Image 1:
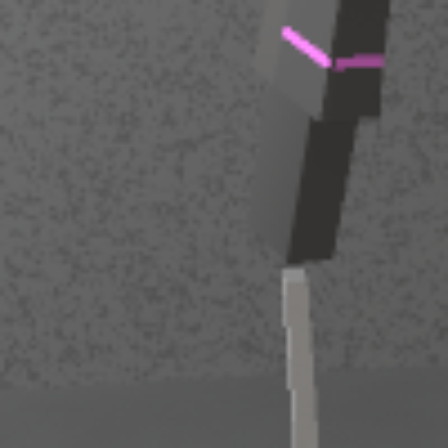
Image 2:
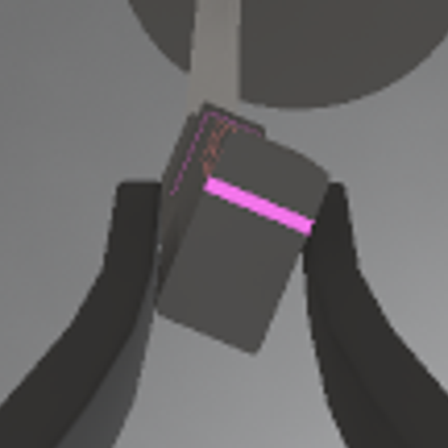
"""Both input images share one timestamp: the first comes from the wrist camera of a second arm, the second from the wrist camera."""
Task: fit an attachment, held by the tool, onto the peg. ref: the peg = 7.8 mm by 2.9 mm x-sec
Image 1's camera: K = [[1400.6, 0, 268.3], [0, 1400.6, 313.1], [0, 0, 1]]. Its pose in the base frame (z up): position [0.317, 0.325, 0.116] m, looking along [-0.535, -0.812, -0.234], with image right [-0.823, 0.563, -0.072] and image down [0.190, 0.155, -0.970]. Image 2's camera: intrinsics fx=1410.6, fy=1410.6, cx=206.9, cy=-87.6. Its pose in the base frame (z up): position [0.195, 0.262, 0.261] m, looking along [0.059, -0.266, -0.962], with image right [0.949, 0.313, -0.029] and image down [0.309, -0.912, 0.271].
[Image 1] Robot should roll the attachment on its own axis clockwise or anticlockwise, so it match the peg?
clockwise
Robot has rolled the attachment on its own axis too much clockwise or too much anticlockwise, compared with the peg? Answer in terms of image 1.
anticlockwise
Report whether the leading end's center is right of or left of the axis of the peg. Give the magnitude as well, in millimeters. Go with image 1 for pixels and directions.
0 mm
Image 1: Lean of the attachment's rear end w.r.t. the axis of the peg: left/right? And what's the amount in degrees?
Right, 12°
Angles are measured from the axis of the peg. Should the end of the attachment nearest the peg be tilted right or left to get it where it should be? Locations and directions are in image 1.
right
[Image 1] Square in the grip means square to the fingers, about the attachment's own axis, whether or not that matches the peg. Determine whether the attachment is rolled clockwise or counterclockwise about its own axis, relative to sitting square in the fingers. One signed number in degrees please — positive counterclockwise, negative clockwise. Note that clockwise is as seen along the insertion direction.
-23
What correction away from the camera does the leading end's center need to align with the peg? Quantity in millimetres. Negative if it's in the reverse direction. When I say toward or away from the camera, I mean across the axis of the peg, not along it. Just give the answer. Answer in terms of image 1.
-3
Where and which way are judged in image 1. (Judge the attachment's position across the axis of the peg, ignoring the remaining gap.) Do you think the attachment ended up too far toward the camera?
No
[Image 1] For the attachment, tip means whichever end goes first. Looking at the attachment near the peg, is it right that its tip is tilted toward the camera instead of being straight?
No
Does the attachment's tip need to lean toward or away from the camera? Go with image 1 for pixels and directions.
It needs to lean toward the camera.
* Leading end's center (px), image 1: [288, 241]
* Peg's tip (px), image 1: [294, 275]
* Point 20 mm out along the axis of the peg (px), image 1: [283, 118]
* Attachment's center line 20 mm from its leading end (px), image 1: [312, 97]
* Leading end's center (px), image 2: [195, 161]
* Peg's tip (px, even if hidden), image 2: [209, 136]
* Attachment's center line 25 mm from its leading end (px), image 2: [208, 183]
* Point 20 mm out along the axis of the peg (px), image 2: [205, 203]
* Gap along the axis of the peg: 4 mm
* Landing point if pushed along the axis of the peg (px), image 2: [196, 148]
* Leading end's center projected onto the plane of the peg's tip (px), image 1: [290, 271]
